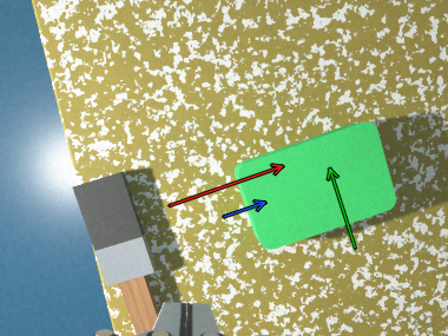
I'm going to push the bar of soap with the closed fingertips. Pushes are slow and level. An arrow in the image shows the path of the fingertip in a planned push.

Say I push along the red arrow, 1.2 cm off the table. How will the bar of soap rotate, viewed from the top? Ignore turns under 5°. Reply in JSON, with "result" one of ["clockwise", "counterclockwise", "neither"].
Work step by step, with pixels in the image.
The push goes from [169, 205] to [282, 166].
In the image, it goes mostly right.
The center of mass is at [312, 185].
The push's line passes above the center of mass.
Pushing right, above the center of mass, turns it clockwise.
Answer: {"result": "clockwise"}
